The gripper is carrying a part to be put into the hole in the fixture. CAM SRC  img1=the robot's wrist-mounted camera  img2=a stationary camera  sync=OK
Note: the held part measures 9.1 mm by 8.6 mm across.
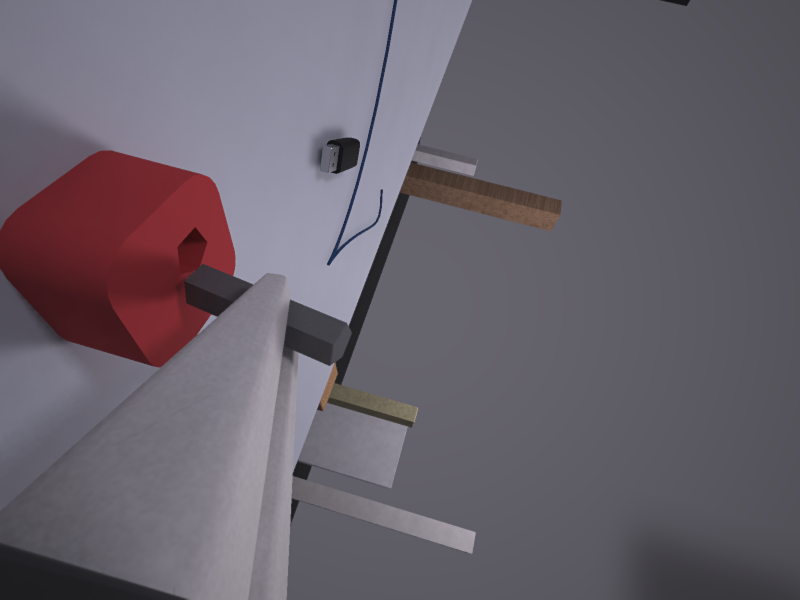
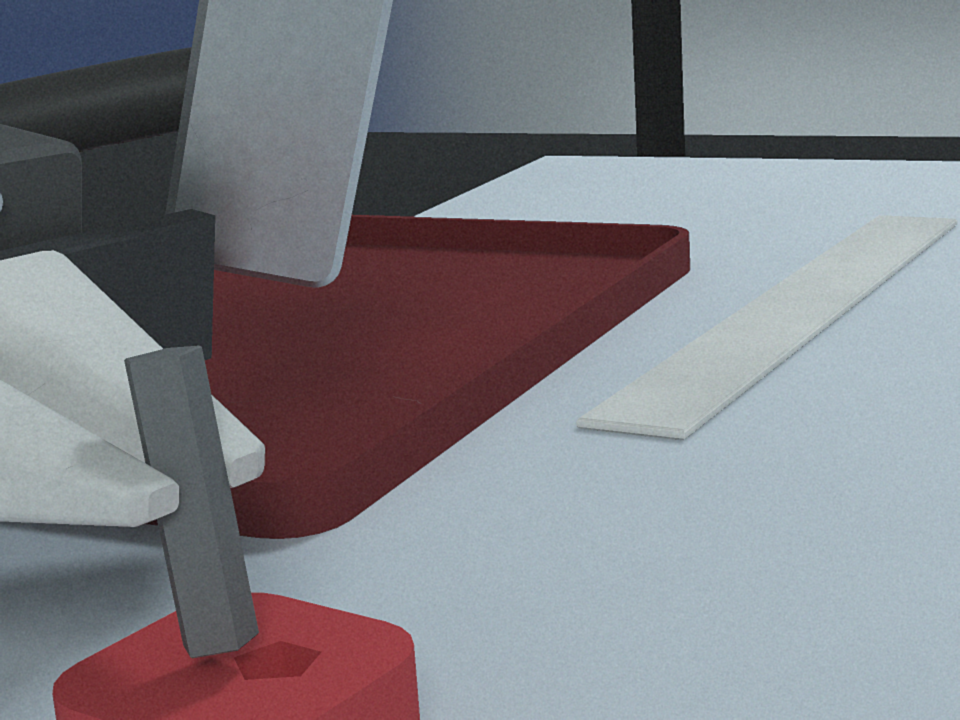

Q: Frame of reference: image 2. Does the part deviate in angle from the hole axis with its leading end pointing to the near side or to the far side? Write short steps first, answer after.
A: If it were straight, the part would be seen about 66° from end-on
It's seen about 74° from end-on
Its back end leans 74 - 66 = 8° to the far side, so its leading end points to the near side
=> near side

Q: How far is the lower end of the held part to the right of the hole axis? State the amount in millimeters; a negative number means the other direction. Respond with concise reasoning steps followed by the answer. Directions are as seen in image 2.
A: Leading end at (219, 644), hole at (276, 661)
Gap along the axis ≈ 2.9 mm
Pushed straight in, it lands at (222, 667)
Its miss has a component of 54.6 px left
Scale that way ≈ 8.65 px/mm
Offset = 54.6 / 8.65 = 6.3 mm
=> -6.3
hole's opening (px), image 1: (192, 252)
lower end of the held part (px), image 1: (198, 284)
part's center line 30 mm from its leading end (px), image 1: (320, 336)
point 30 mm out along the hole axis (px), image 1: (325, 288)
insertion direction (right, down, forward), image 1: [-0.96, -0.26, 0.06]
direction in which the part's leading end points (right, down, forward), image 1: [-0.91, -0.36, 0.20]
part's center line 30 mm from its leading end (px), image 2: (168, 394)
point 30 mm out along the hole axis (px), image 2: (251, 417)
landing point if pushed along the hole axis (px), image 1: (185, 280)

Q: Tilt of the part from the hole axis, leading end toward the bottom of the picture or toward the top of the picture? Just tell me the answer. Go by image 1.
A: up

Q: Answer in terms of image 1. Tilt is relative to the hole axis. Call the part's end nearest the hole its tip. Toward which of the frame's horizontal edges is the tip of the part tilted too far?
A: Toward the top edge

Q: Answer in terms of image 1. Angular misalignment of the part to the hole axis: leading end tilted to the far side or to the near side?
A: far side

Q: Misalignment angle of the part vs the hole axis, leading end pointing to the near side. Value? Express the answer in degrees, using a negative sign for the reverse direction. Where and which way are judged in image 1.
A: -7

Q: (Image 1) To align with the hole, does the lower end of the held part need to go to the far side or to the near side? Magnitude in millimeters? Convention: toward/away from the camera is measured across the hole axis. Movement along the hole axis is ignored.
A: near side, 0.8 mm
